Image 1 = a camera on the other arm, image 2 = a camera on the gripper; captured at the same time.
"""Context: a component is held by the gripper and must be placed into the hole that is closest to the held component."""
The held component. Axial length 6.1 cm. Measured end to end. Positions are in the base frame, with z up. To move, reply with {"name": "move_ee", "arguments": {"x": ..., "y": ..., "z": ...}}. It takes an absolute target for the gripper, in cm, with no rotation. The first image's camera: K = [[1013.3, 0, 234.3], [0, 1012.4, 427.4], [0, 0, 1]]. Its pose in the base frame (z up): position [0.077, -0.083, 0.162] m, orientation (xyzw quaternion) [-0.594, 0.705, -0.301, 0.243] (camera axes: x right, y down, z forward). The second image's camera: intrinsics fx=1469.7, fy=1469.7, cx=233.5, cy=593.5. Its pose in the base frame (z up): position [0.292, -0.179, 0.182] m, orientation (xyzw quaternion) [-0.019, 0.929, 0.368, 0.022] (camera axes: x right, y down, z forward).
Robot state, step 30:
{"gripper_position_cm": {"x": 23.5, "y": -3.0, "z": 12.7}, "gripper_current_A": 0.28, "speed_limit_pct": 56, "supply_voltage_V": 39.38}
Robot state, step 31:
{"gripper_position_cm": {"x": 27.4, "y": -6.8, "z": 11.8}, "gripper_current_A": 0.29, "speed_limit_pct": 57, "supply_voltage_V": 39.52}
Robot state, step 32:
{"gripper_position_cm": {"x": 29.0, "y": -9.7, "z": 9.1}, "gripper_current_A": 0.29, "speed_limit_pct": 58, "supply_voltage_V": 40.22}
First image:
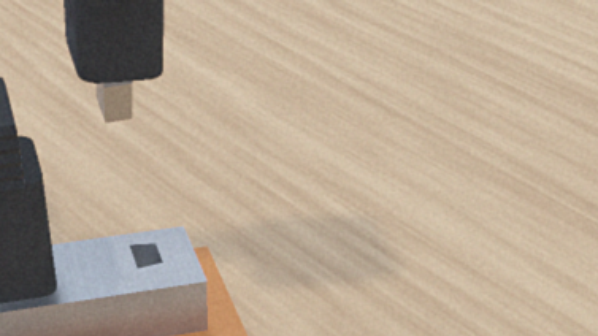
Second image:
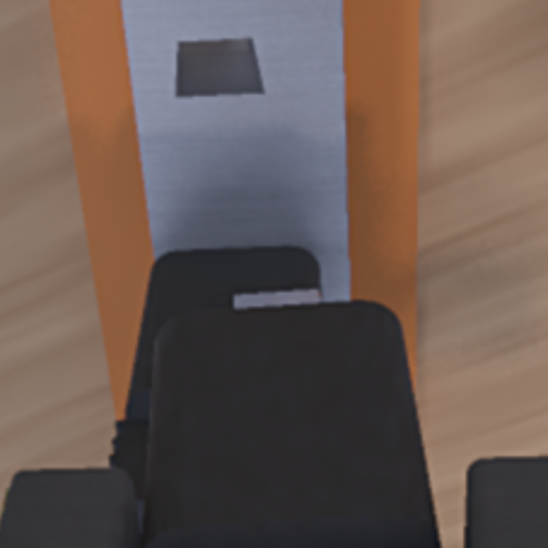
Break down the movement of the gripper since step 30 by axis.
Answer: {"x": 5.5, "y": -6.7, "z": -3.6}
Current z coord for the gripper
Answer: 9.1
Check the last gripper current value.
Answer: 0.29 A
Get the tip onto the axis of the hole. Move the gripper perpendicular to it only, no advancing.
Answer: {"name": "move_ee", "arguments": {"x": 29.9, "y": -10.3, "z": 9.1}}
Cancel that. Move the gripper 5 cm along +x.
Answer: {"name": "move_ee", "arguments": {"x": 34.0, "y": -9.7, "z": 9.1}}
